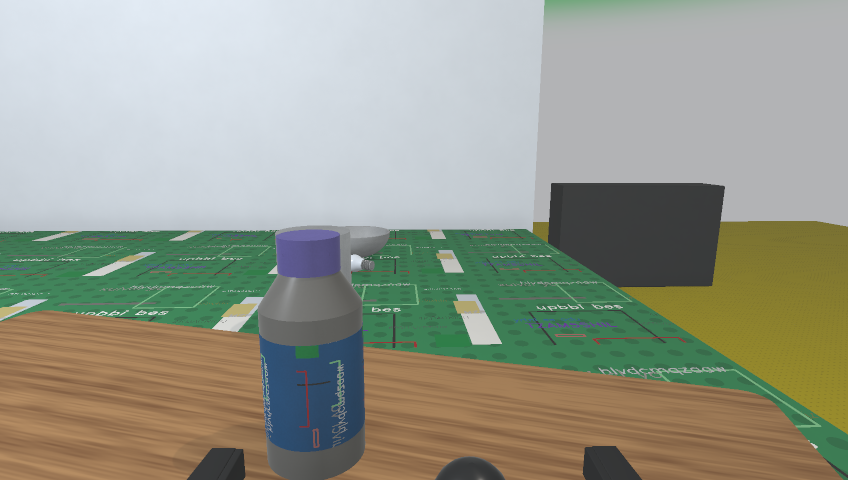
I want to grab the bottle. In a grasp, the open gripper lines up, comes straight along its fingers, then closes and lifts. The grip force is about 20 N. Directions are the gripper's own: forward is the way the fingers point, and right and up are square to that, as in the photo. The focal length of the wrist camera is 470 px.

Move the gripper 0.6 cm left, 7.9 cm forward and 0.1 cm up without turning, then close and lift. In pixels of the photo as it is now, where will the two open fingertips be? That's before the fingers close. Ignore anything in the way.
[292, 348] and [511, 348]

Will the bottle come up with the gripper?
No.
